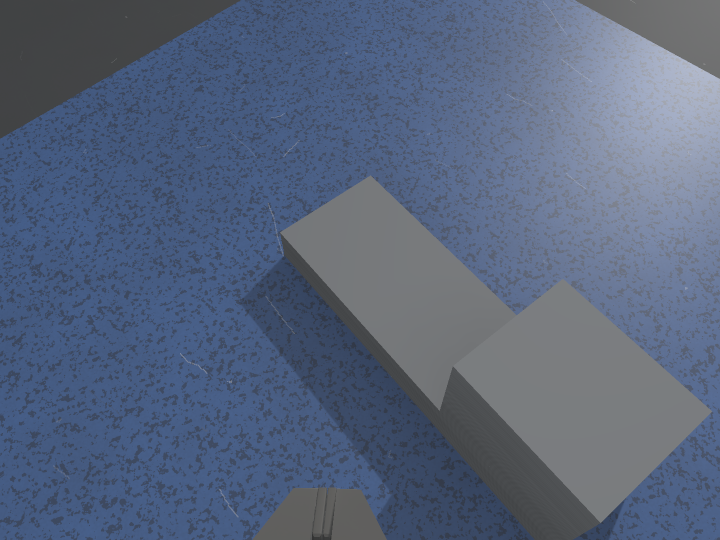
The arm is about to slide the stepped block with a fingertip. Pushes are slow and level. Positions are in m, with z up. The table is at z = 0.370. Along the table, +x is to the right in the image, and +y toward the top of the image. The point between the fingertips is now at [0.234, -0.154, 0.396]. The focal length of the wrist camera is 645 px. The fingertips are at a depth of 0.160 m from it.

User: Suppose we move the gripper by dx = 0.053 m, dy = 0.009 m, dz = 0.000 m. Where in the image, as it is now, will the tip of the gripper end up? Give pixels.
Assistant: [536, 461]

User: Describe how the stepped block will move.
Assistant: It slides, and turns counterclockwise by about 15° (seen from above).
